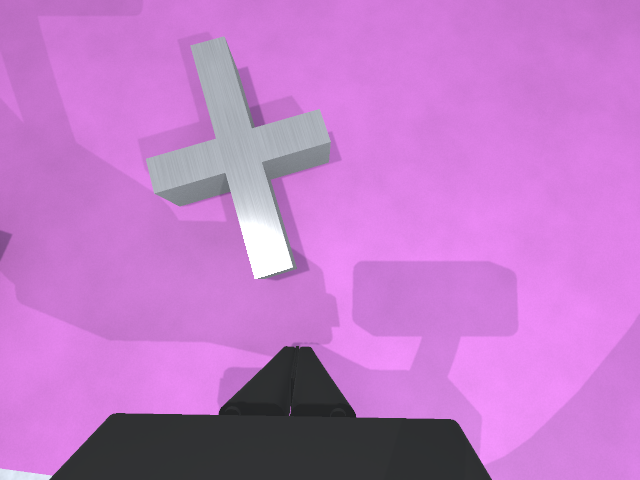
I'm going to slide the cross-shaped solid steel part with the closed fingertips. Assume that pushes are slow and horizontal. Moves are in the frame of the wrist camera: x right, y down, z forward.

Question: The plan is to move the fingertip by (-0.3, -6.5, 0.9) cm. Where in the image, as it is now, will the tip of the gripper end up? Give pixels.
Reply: (293, 229)

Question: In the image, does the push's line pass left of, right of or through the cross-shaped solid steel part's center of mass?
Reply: Right of it

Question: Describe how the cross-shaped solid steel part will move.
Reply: It slides, and turns counterclockwise by about 10° (seen from above).
